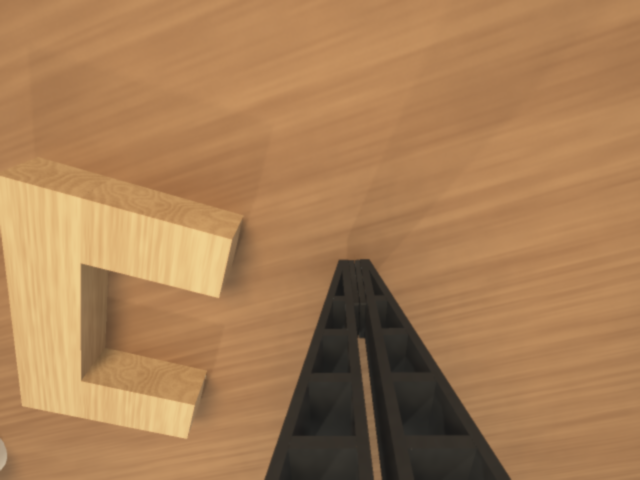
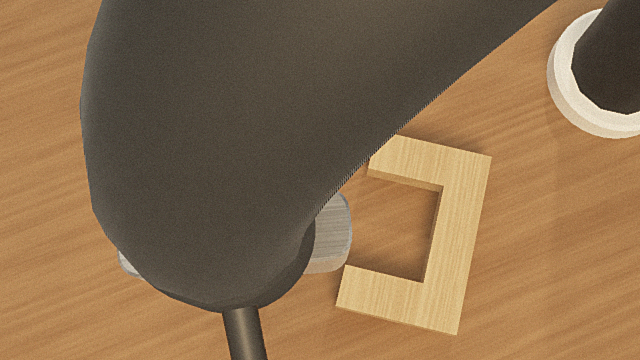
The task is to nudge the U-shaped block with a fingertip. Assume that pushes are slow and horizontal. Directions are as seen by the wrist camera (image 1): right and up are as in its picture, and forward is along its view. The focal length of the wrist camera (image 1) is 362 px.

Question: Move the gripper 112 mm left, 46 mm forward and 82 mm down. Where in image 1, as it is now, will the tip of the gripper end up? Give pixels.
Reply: (141, 417)

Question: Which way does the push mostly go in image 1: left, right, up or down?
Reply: left

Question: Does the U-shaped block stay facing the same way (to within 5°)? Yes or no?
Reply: No

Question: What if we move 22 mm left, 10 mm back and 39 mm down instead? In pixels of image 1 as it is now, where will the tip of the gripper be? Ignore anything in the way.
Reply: (298, 377)
